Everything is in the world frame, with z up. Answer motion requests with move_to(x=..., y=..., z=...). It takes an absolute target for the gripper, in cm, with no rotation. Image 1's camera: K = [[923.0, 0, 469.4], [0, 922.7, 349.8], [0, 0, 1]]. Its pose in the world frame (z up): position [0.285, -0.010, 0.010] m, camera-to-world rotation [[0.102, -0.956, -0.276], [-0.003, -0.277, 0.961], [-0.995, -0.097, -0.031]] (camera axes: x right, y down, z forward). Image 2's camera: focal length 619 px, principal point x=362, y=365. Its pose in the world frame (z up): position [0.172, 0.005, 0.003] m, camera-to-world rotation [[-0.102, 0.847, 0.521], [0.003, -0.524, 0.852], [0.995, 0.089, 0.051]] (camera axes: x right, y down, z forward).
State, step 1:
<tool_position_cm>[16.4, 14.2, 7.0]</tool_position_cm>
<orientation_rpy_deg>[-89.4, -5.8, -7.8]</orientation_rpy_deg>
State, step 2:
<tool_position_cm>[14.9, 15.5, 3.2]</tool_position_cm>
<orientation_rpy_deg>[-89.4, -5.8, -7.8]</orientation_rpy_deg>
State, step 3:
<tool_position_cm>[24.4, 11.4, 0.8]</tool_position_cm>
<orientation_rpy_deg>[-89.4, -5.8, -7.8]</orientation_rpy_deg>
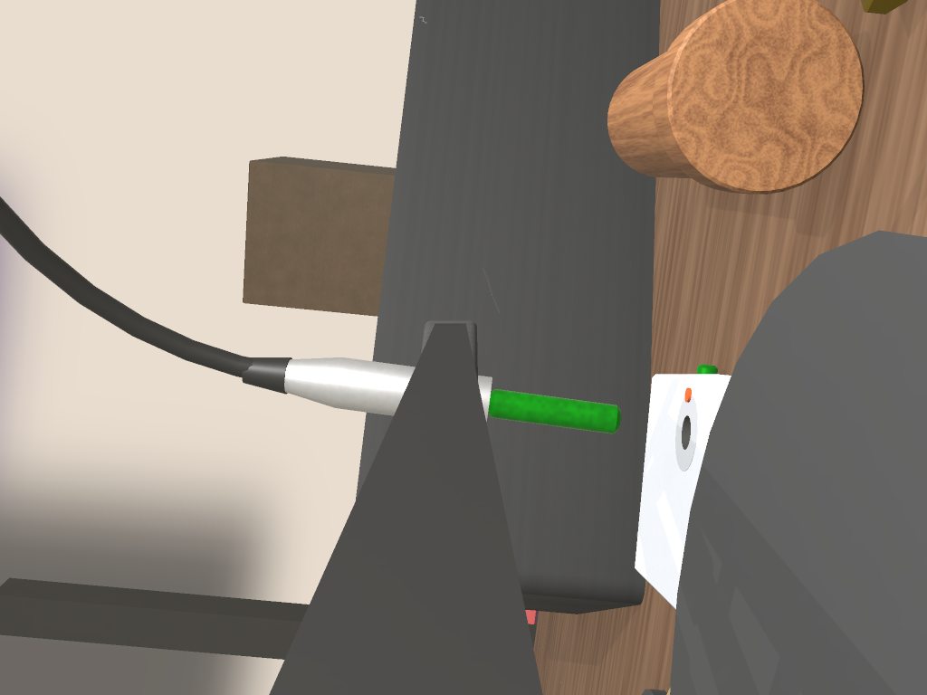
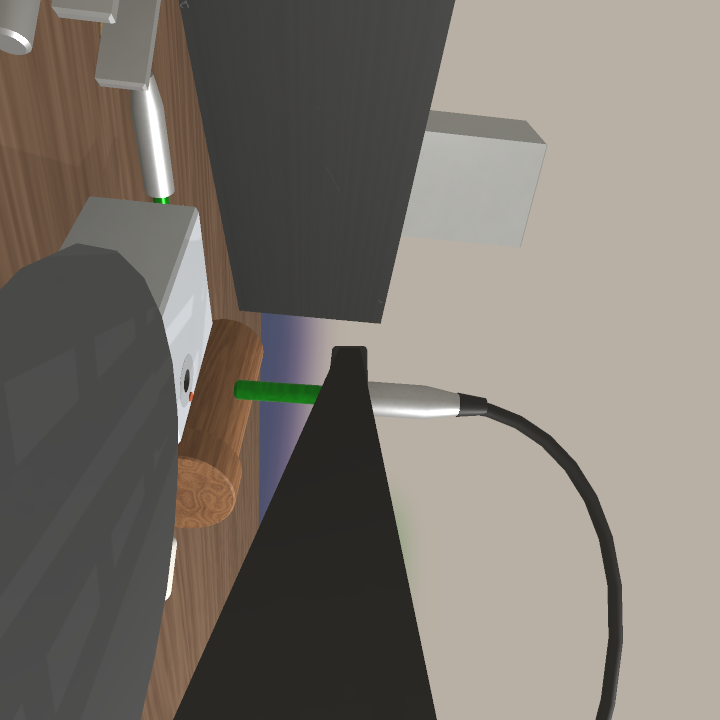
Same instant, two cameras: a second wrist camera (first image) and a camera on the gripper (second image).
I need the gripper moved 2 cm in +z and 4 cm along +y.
move_to(x=24.4, y=15.4, z=2.8)

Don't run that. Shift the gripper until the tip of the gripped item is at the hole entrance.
move_to(x=24.3, y=11.4, z=-0.2)

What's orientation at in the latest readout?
[-89.4, -5.8, -7.8]

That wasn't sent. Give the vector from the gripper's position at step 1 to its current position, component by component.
[8.0, -2.8, -6.2]
